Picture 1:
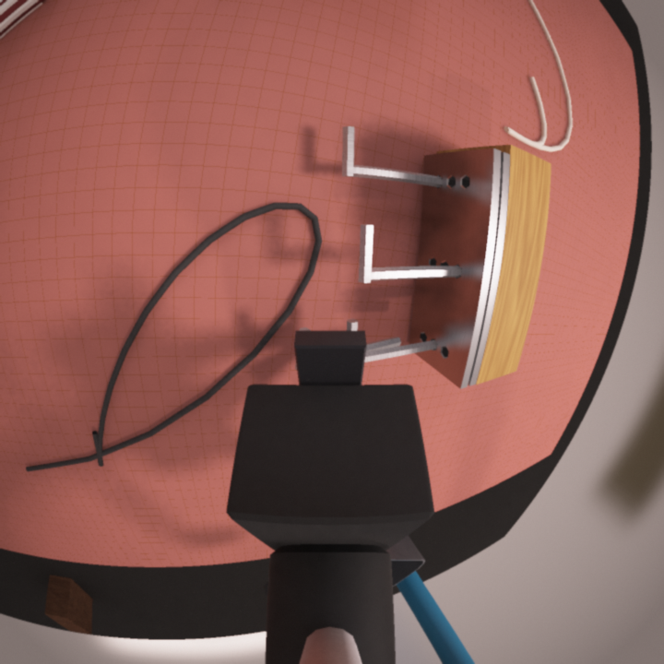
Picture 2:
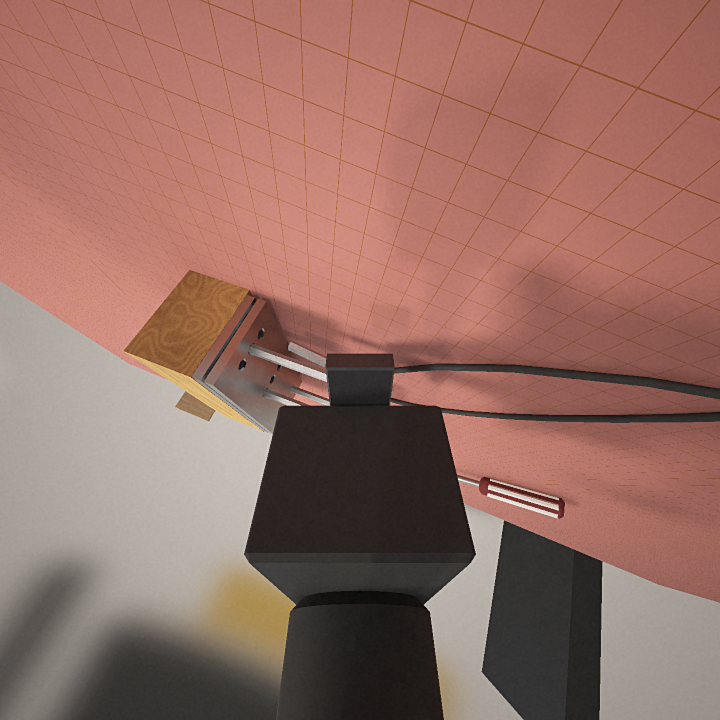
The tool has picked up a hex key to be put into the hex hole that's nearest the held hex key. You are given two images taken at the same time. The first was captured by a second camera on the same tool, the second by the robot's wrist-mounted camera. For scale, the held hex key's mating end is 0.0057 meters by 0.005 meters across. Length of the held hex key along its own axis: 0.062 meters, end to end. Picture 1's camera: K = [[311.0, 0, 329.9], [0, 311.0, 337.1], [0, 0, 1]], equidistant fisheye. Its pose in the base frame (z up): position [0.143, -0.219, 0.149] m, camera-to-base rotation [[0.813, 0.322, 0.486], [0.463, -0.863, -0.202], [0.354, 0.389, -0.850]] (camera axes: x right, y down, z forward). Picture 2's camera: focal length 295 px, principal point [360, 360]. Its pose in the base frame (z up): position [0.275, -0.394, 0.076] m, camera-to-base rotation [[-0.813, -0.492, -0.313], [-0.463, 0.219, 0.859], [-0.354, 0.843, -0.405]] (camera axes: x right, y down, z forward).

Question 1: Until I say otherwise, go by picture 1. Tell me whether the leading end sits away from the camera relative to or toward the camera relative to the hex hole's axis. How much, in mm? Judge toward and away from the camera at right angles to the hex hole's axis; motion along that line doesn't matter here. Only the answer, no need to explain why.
0 mm

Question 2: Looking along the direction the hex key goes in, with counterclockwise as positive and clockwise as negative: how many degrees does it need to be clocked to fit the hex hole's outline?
18.6°

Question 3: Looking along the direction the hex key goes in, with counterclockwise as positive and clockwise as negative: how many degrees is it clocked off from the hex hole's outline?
-18.6°

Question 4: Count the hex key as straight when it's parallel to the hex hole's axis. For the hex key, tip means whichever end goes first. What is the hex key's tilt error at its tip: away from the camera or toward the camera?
The tip is off by 5.1° away from the camera.

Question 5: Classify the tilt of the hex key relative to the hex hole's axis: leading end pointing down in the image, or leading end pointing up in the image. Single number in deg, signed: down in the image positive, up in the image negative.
-3.5

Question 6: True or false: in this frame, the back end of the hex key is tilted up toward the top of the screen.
False
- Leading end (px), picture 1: [398, 340]
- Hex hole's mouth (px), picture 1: [423, 337]
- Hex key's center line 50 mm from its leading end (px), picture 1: [317, 360]
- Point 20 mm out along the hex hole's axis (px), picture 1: [395, 342]
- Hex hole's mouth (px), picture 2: [261, 334]
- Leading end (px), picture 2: [290, 345]
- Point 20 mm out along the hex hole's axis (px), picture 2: [293, 345]
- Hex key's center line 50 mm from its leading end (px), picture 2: [372, 384]
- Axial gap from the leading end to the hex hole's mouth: 18 mm
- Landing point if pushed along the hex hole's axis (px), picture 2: [261, 335]
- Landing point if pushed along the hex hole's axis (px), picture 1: [423, 336]

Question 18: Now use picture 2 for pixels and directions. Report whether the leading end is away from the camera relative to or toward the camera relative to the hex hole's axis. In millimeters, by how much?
Away, 1 mm
